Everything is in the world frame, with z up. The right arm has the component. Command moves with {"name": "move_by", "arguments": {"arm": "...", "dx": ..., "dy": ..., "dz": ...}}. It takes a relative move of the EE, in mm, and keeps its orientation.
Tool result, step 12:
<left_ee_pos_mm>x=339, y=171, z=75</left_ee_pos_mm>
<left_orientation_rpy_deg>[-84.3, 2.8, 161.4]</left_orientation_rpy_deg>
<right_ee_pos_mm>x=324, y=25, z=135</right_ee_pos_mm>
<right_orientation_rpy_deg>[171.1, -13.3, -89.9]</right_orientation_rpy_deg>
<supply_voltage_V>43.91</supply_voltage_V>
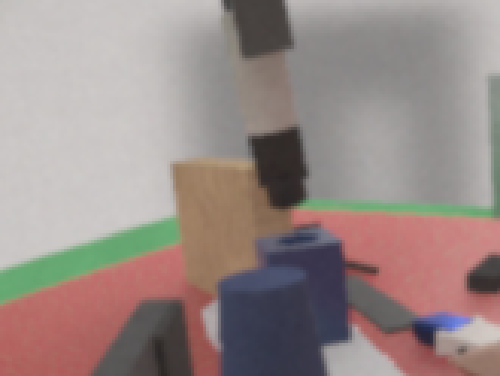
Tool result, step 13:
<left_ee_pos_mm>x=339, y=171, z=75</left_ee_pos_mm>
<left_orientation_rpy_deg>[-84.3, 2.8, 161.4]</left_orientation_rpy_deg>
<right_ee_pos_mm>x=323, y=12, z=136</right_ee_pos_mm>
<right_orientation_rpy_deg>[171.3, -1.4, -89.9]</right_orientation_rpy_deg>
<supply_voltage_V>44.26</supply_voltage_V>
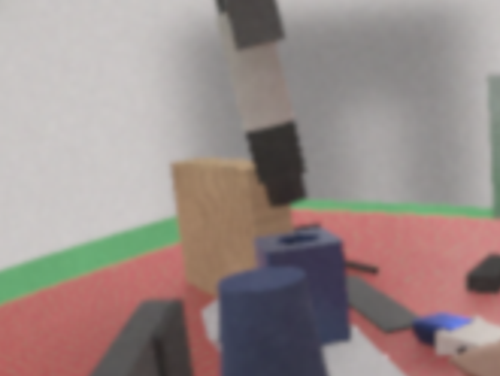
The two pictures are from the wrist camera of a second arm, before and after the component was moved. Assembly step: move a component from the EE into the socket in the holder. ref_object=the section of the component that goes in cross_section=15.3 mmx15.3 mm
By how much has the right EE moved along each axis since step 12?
x=-1, y=-13, z=1
